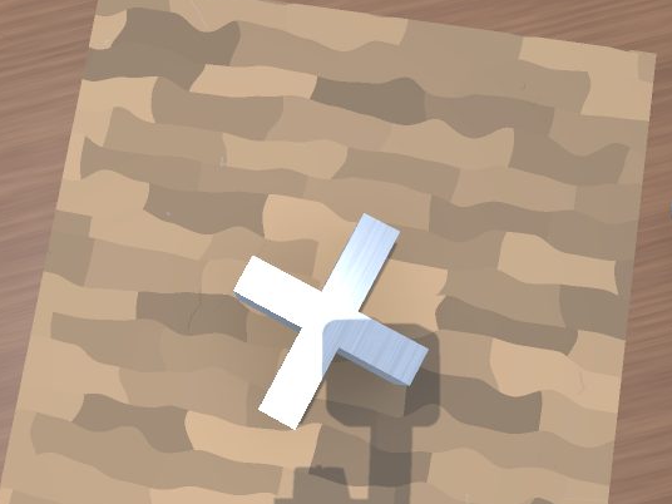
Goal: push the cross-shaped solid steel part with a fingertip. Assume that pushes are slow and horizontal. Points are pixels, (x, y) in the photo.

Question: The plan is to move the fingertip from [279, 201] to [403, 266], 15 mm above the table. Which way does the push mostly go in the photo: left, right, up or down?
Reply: right

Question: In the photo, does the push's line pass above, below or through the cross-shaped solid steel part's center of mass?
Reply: Above it

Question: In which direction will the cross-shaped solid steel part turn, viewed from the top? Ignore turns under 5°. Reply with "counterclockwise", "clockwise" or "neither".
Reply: clockwise
